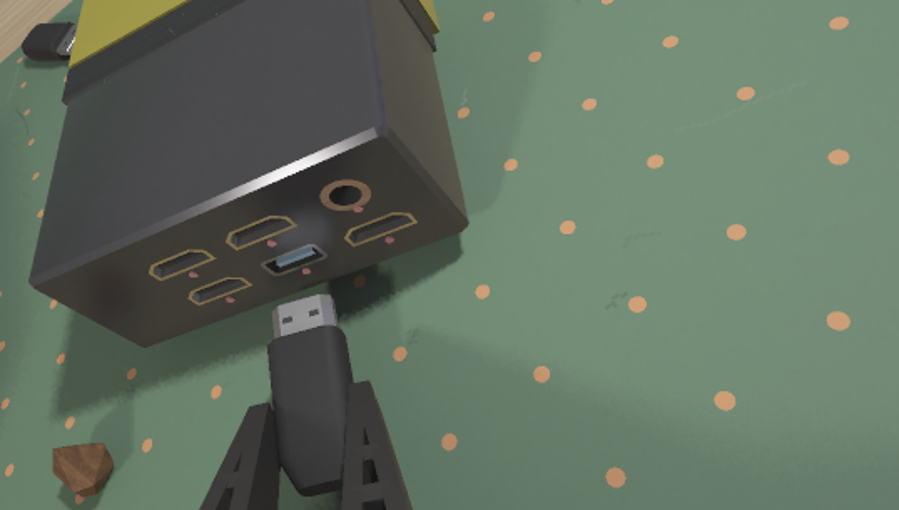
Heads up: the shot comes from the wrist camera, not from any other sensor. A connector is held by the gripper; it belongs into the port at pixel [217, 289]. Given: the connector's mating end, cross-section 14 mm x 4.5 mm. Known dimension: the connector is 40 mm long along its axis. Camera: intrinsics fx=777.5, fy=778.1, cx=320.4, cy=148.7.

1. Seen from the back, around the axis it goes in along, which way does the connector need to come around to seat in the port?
Counterclockwise

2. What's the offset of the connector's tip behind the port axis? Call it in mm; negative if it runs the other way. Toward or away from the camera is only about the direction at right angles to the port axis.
-5

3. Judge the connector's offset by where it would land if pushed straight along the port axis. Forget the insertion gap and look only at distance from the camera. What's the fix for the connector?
Move it away from the camera.

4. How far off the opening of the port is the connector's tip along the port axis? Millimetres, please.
7 mm

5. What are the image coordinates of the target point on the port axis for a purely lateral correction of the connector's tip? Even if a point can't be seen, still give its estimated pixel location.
(216,316)

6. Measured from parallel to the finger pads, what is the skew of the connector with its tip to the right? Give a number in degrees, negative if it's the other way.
-2.2

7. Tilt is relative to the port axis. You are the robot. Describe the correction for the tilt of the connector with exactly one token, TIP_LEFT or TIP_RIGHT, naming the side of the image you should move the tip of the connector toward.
TIP_RIGHT

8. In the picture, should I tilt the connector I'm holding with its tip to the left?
No

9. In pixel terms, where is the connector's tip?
(301,303)

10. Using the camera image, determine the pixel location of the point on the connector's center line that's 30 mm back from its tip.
(319,436)
